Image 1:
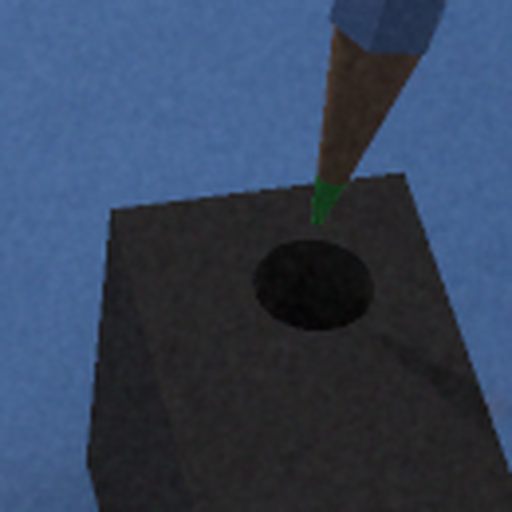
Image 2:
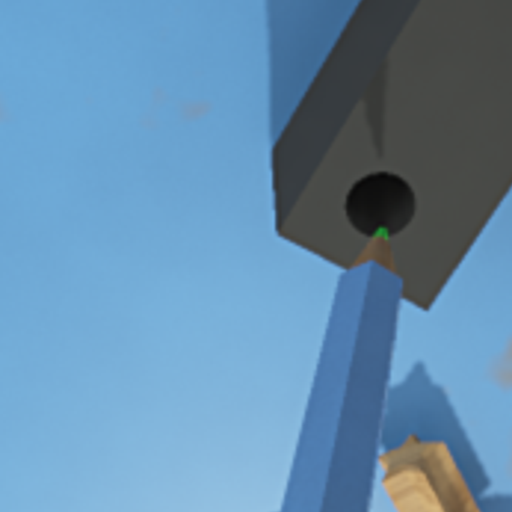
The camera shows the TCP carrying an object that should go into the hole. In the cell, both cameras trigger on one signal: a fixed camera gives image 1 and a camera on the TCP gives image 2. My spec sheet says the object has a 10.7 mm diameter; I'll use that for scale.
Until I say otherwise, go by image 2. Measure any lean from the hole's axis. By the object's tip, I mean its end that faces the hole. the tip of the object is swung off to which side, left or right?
right

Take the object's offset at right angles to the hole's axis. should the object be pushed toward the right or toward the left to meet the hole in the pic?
toward the right

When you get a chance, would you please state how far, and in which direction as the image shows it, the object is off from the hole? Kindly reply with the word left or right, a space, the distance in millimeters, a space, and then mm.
left 1 mm

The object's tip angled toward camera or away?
away

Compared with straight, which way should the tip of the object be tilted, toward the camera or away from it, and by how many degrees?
Toward the camera, 3°

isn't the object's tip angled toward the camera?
no

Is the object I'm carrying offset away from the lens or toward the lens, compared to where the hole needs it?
It's offset away from the lens.

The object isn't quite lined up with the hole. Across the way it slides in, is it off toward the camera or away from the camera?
away

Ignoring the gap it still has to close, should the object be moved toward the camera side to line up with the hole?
Yes
